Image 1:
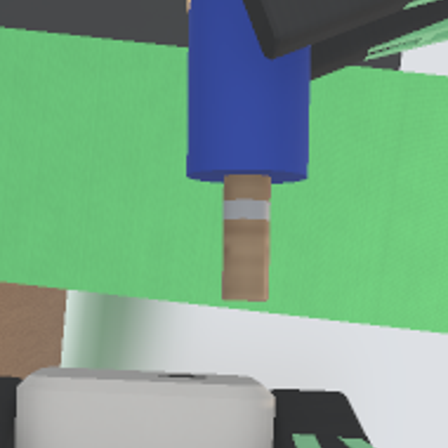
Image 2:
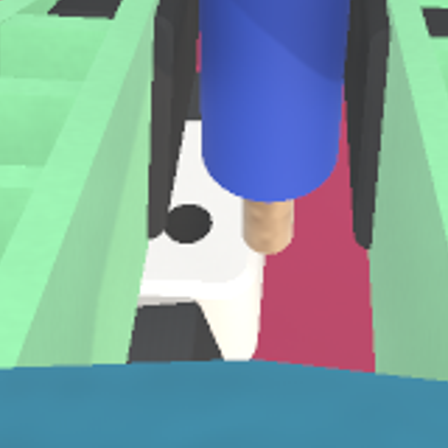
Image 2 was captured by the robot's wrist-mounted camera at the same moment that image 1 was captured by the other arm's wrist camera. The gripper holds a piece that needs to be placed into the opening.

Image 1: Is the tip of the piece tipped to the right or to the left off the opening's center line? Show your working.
Tip at (245, 300)
30 mm back along its center line: (249, 54)
If it were straight, that would be at (257, 54)
The difference has a component of 8.4 px to the left
At about 8.16 px/mm, that's 8.4 / 8.16 = 1.0 mm
Its back end leans asin(1.0 / 30) = 2° that way, so its tip points to the right
=> Right

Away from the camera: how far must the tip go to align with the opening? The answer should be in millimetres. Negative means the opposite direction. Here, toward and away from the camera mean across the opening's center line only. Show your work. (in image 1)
Image 1: tip at (245, 300), opening at (182, 376)
Image 2: tip at (267, 234), opening at (187, 223)
Let g be the gap along the axis, d the offset away from image 1's camera, and s the offset to the right in image 1
s ≈ 7.1 mm
In image 1 it looks 9.7 mm out along the axis: 1.0 g + 0.05 d = 9.7
In image 2 it looks 9.1 mm across the axis (right is positive): 0.98 d - 0.2 s = 9.1
Solving: g = 9.2 mm, d = 10.7 mm
=> -10.7

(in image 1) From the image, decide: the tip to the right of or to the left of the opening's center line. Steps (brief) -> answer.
Tip at (245, 300), opening at (182, 376)
Gap along the axis ≈ 9.2 mm
Pushed straight in, it lands at (241, 374)
Its miss has a component of 58.5 px to the right
Scale that way ≈ 8.29 px/mm
Offset = 58.5 / 8.29 = 7.1 mm
=> Right

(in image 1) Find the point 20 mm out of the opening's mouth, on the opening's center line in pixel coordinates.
(190, 201)

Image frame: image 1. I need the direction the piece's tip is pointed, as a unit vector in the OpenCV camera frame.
[-0.01, 1.00, 0.08]

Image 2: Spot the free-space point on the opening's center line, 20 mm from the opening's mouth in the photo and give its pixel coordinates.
(183, 119)

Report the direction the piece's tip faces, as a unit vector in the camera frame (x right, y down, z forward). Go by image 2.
[-0.07, 0.76, 0.64]

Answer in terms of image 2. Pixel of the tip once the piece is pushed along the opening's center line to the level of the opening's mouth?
(266, 279)
